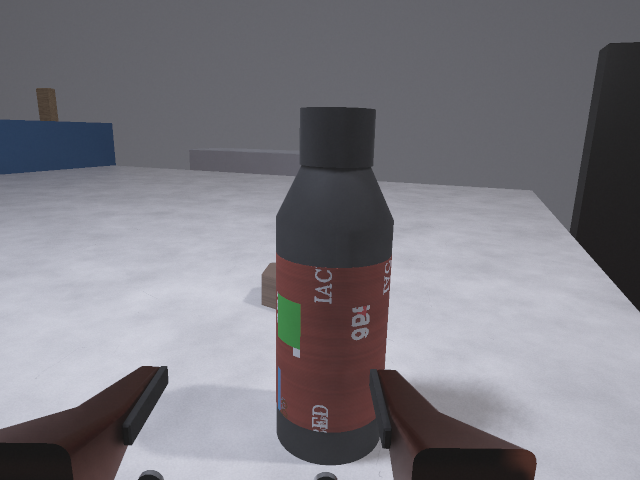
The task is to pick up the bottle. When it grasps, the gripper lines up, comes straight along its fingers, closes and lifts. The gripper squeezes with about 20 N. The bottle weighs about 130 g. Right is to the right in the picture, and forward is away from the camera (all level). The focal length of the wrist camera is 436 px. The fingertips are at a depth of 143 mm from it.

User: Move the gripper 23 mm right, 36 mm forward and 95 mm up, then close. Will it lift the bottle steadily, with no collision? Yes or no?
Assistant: No
